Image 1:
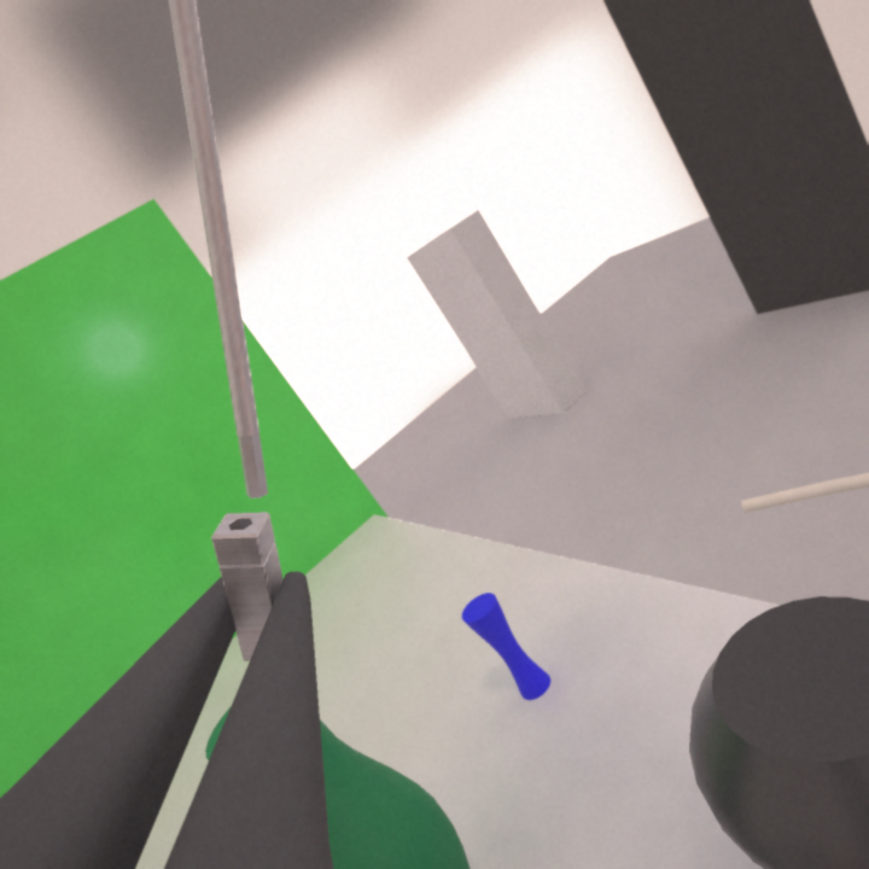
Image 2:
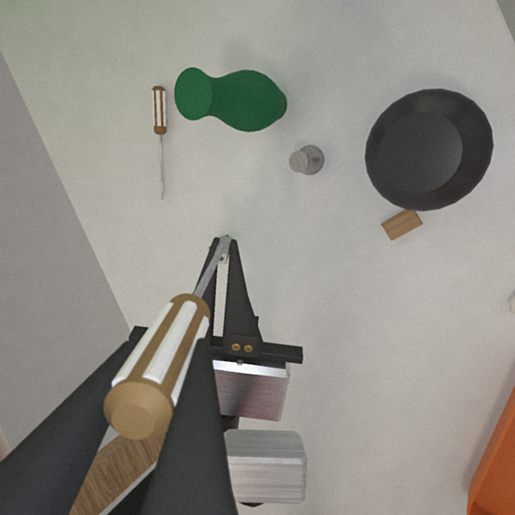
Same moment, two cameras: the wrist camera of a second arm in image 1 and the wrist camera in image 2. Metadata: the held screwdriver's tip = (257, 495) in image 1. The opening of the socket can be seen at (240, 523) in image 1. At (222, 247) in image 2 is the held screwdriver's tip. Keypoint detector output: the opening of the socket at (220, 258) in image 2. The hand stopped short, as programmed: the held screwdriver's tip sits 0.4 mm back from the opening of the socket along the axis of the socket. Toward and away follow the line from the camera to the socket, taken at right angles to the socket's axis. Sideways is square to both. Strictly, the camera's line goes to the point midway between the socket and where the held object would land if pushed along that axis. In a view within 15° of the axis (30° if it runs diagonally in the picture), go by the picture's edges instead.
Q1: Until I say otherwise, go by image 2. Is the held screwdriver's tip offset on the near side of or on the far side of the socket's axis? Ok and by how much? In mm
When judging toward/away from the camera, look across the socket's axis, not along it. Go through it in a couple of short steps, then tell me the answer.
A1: Image 2: tip at (222, 247), socket at (220, 258)
Image 1: tip at (257, 495), socket at (240, 523)
Let g be the gap along the axis, d the offset away from image 2's camera, and s the offset to the right in image 2
s ≈ -1.2 mm
In image 2 it looks -6.2 mm out along the axis: 0.48 g + 0.88 d + 0.01 s = -6.2
In image 1 it looks 3.6 mm out along the axis: 0.87 g - 0.4 d - 0.3 s = 3.6
Solving: g = 0.4 mm, d = -7.2 mm
Answer: 7.2 mm to the near side
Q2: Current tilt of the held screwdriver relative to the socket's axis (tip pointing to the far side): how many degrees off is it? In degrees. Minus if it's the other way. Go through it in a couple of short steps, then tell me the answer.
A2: If it were straight, the held screwdriver would be seen about 27° from end-on
It's seen about 18° from end-on
Its rear end leans 27 - 18 = 9° to the near side, so its tip points to the far side
Answer: 9
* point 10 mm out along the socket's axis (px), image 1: (226, 462)
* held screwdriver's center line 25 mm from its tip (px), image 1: (233, 334)
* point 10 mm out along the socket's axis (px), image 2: (217, 267)
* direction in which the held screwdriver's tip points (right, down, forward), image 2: [0.05, -0.30, 0.95]
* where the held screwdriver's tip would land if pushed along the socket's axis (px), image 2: (222, 246)
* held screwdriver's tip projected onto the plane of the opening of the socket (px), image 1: (258, 497)
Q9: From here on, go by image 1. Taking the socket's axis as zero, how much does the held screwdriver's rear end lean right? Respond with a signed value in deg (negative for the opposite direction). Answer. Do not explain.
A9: 3
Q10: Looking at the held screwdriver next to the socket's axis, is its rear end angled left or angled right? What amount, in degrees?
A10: 3° right
